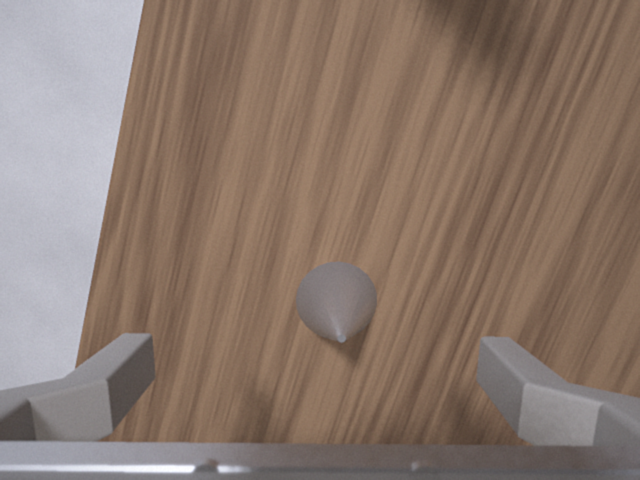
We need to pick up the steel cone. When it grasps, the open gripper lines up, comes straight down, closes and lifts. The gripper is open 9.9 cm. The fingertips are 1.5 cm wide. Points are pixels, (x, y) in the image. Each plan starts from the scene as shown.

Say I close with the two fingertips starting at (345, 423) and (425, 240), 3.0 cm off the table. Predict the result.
The fingers miss it, and close on air.

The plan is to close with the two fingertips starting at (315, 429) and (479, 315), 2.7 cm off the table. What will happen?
The fingers miss it, and close on air.
